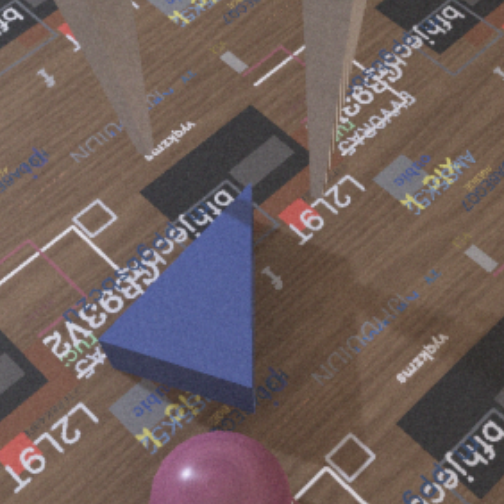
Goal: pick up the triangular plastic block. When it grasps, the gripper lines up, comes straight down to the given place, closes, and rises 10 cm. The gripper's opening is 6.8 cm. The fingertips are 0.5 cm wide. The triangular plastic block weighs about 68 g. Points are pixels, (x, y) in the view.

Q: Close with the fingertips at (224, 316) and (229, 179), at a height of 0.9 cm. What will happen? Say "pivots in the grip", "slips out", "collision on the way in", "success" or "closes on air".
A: collision on the way in
